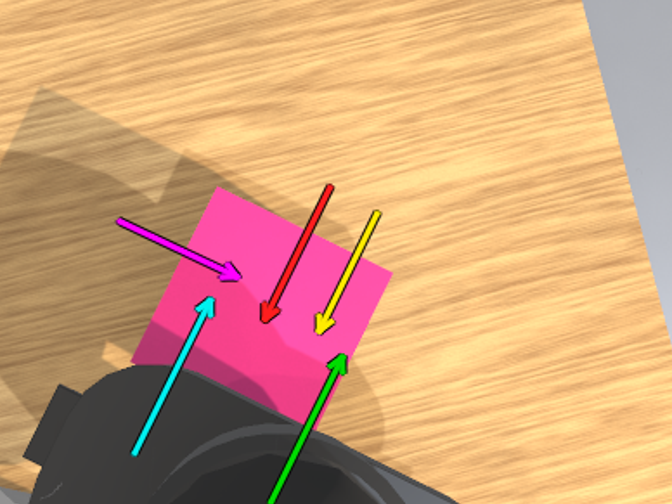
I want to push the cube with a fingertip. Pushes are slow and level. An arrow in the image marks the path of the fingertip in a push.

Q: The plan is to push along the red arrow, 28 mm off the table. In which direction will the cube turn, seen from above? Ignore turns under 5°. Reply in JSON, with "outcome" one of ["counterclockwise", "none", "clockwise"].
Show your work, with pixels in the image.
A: The push goes from [330, 187] to [264, 319].
In the image, it goes mostly down.
The center of mass is at [261, 320].
The push's line passes through the center of mass.
Pushing down, through the center of mass, slides it with almost no turn.
Answer: {"outcome": "none"}
